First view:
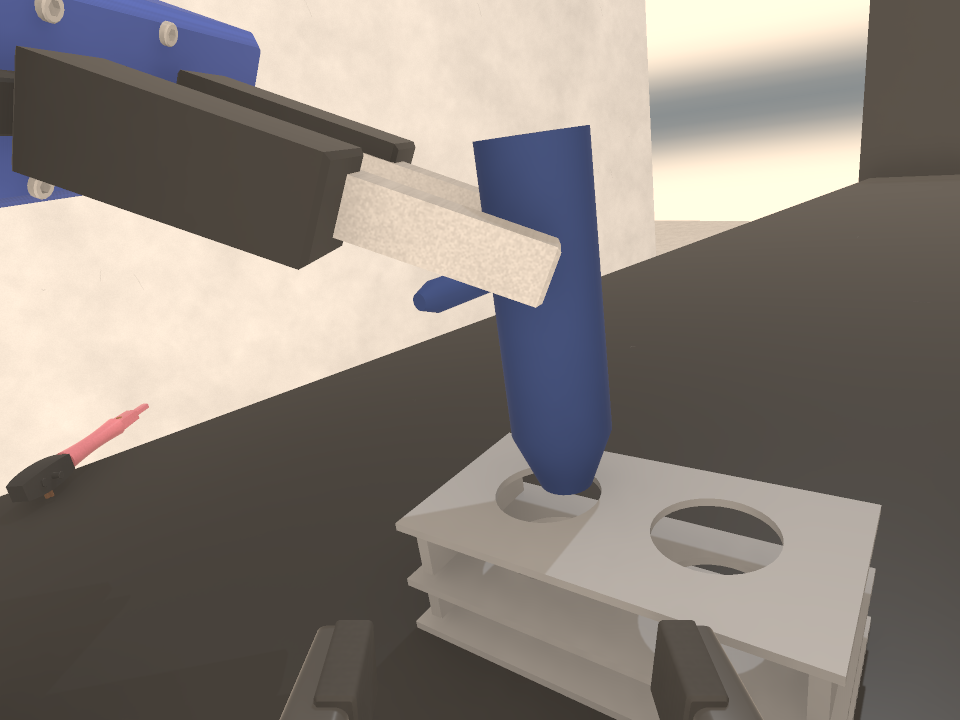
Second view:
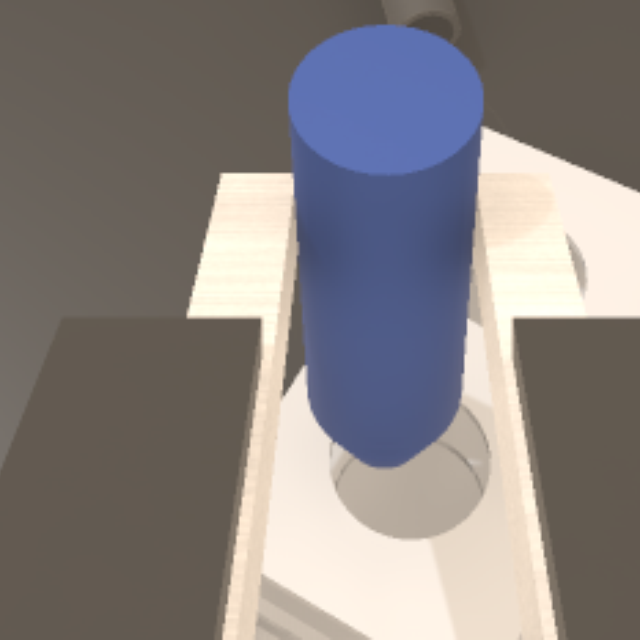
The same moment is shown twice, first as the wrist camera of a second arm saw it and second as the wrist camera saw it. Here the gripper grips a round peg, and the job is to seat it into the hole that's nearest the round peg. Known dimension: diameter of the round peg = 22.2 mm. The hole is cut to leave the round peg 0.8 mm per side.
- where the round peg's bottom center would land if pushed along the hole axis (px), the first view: (566, 481)
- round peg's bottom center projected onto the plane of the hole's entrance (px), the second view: (384, 430)
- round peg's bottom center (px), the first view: (566, 480)
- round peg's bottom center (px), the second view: (384, 430)
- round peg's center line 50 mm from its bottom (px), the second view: (385, 230)
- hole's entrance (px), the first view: (547, 491)
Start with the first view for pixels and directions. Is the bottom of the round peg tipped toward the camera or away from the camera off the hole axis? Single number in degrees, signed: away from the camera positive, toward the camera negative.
0
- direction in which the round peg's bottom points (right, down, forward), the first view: [0.14, 0.93, 0.33]
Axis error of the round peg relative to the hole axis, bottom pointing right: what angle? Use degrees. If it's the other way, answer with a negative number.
0
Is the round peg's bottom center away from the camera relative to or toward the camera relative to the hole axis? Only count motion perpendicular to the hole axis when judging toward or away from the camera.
away
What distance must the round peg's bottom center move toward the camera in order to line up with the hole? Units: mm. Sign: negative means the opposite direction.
3.5
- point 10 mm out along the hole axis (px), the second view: (411, 424)
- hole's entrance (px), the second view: (409, 458)
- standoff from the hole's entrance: 0.2 mm
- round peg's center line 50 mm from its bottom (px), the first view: (544, 265)
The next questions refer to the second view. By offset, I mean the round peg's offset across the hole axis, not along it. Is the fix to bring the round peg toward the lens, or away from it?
Toward the lens, 4.1 mm.
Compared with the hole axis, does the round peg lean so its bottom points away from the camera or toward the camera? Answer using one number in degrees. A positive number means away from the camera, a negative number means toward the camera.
0
